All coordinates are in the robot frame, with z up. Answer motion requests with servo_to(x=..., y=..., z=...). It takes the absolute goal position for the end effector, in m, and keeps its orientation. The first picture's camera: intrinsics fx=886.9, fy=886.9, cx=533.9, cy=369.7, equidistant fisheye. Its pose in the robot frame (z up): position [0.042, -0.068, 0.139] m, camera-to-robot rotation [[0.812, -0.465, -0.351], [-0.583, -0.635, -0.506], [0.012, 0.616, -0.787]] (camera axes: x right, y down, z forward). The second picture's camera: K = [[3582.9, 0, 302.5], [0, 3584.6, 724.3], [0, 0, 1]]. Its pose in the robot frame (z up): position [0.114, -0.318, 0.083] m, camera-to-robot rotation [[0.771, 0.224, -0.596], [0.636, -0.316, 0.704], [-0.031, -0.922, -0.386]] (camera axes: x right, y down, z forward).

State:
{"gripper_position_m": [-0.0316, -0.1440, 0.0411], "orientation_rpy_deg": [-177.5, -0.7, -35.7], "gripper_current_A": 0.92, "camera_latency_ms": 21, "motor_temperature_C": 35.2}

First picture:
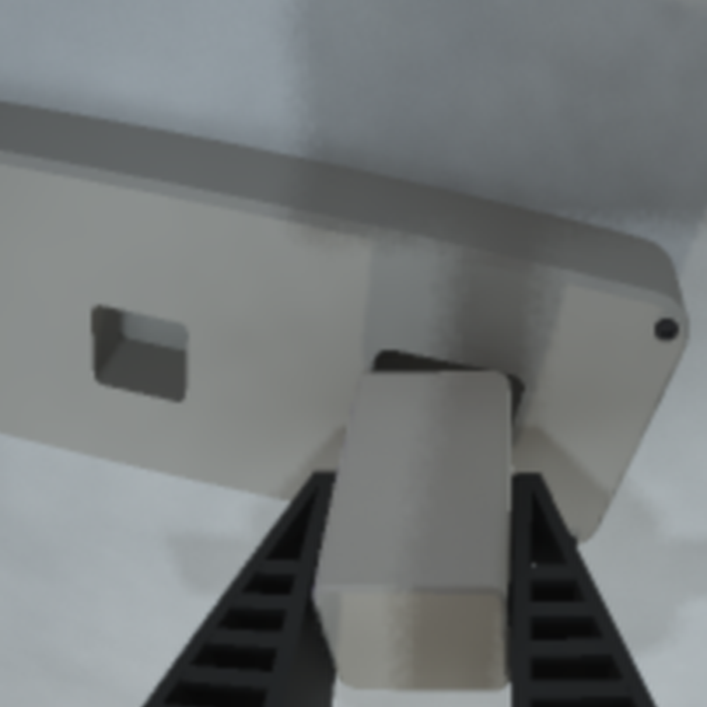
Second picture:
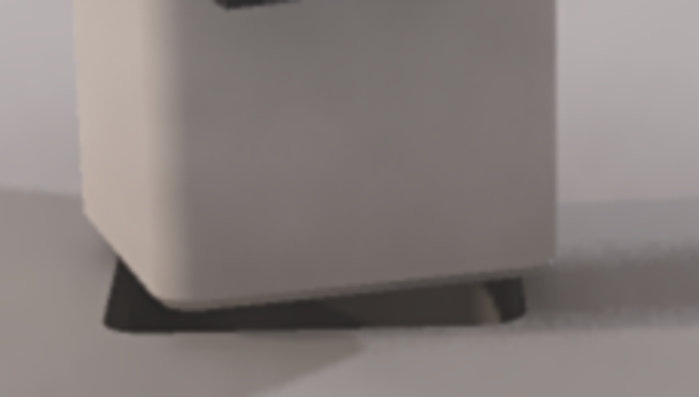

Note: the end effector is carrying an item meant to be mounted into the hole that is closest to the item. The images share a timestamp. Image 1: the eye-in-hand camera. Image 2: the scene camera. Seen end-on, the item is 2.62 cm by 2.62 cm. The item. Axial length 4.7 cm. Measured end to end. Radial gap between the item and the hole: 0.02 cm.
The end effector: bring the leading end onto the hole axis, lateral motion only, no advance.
servo_to(x=-0.0316, y=-0.1438, z=0.0411)
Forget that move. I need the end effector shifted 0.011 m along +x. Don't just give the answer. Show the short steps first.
Now at [-0.0316, -0.1440, 0.0411]
Move by [0.0110, 0.0000, 0.0000]
x: -0.0316 + 0.0110 = -0.0206
y: -0.1440 + 0.0000 = -0.1440
z: 0.0411 + 0.0000 = 0.0411
Final answer: servo_to(x=-0.0206, y=-0.1440, z=0.0411)
